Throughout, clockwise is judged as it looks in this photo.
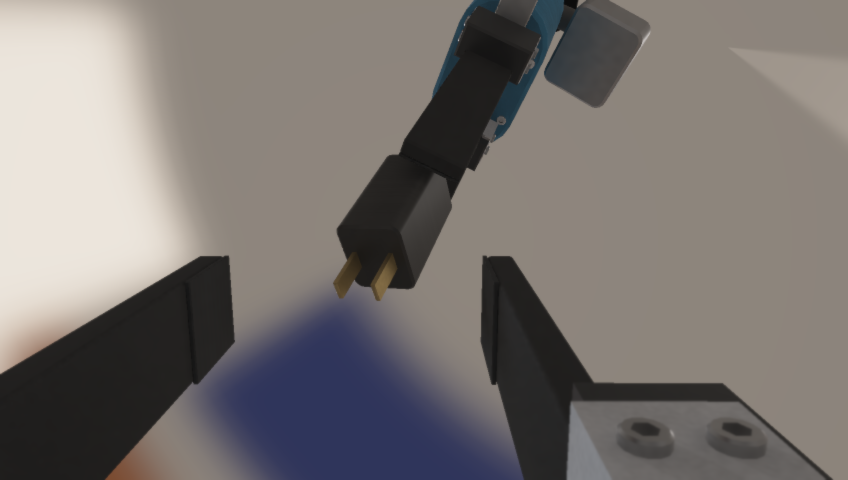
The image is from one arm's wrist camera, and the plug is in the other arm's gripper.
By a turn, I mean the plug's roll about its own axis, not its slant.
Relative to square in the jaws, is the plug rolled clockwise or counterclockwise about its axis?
Counterclockwise
